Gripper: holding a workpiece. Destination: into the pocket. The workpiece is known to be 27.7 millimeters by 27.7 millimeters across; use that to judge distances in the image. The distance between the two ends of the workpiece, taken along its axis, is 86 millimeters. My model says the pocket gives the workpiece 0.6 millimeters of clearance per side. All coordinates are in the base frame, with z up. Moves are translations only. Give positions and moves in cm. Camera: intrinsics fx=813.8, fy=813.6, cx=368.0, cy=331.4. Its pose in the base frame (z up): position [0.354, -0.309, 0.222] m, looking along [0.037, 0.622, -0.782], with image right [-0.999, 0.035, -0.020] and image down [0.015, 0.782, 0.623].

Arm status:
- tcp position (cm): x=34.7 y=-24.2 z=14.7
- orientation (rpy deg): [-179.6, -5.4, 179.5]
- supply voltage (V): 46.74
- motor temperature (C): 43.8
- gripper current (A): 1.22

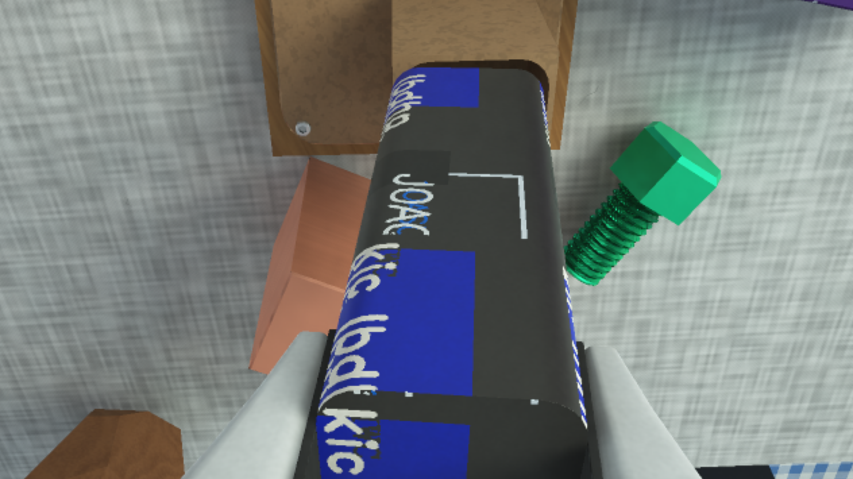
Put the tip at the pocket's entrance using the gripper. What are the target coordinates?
x=34.5 y=-24.0 z=13.8

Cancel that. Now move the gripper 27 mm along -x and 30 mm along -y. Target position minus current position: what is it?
x=-2.7 y=-3.0 z=0.0
